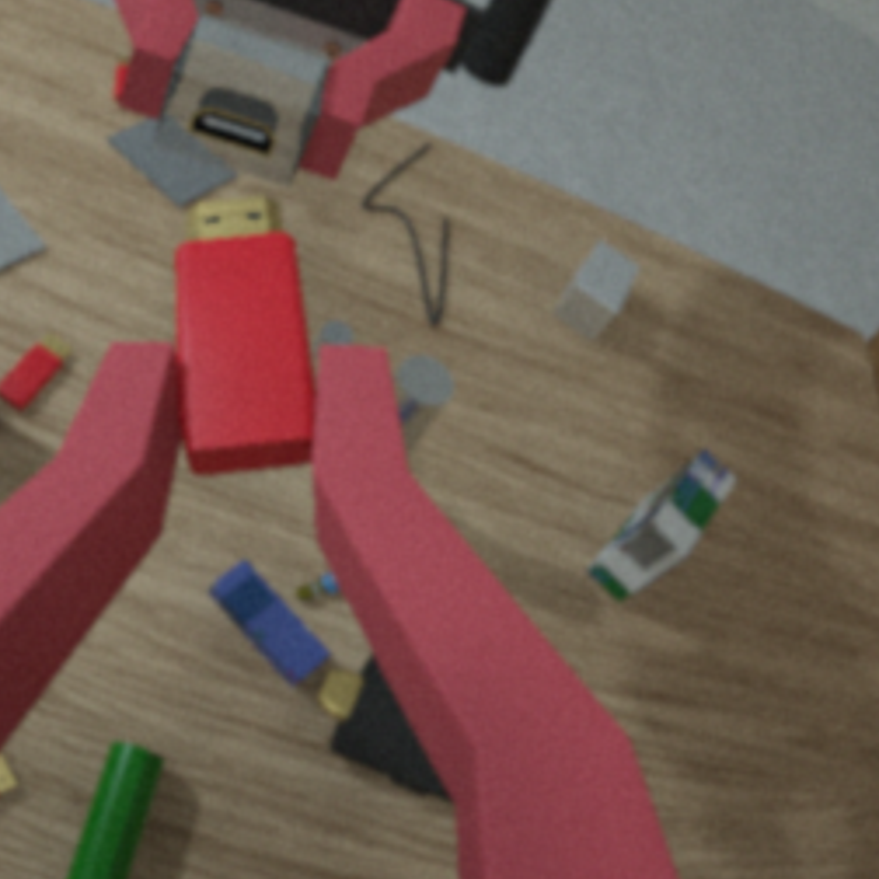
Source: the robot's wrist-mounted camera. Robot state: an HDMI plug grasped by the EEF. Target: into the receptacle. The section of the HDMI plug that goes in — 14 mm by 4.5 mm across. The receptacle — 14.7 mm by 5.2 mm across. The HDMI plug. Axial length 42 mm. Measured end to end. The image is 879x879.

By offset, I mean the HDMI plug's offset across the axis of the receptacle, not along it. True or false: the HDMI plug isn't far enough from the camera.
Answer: True
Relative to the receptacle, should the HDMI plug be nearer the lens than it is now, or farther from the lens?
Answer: Farther
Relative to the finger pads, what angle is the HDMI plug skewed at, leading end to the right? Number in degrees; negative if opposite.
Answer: -9
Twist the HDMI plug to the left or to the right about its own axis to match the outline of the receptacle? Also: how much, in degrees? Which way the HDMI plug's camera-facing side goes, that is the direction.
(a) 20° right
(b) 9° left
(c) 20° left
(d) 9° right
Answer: a
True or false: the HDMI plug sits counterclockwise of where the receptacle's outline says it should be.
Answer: True.
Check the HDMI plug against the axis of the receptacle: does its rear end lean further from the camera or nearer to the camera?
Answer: Further
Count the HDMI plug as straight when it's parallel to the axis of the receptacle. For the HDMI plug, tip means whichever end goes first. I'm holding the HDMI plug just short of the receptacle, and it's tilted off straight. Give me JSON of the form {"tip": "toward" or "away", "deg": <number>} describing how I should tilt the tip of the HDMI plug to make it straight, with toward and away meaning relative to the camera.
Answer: {"tip": "away", "deg": 4}
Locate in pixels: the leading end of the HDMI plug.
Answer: (233,209)
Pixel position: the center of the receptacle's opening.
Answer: (233,130)
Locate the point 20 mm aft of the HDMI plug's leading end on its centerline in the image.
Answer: (240,312)
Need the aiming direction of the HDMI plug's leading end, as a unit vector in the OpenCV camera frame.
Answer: [-0.16, -0.74, 0.66]
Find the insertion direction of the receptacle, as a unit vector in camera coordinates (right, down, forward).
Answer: [0.03, -0.65, 0.76]
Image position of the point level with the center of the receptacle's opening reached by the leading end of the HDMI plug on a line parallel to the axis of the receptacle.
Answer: (257,120)
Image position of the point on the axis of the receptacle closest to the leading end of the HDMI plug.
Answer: (206,220)
